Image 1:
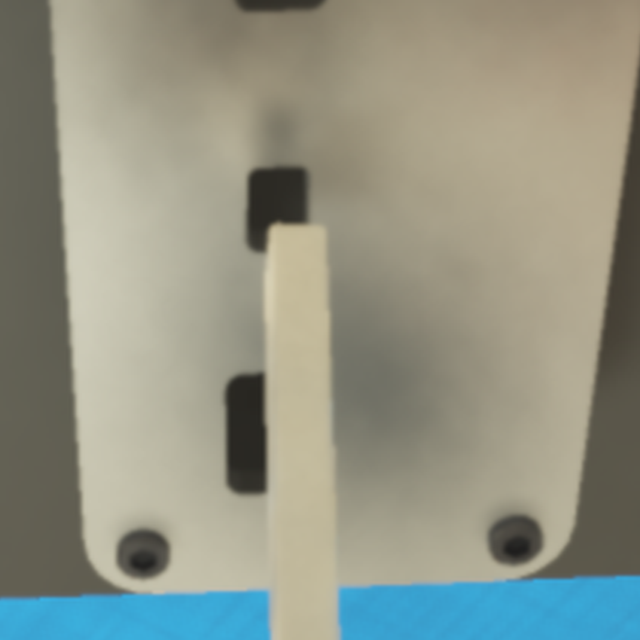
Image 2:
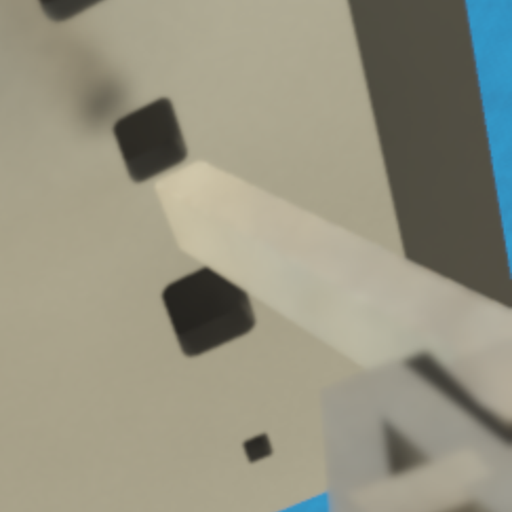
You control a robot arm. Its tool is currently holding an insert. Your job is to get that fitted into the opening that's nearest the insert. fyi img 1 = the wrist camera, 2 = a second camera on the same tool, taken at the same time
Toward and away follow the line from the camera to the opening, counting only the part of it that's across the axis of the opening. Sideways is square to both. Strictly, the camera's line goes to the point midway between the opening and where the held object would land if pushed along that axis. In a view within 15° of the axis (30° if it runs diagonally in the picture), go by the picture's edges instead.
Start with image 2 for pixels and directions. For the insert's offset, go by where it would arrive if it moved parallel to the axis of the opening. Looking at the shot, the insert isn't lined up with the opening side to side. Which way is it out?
Left
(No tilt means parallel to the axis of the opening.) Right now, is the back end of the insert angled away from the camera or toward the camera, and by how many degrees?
Toward the camera, 19 degrees
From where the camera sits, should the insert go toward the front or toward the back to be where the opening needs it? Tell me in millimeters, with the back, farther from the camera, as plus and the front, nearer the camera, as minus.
-1 mm
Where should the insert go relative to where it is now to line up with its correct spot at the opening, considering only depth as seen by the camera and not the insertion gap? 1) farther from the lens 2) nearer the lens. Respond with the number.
2
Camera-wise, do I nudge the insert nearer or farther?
nearer
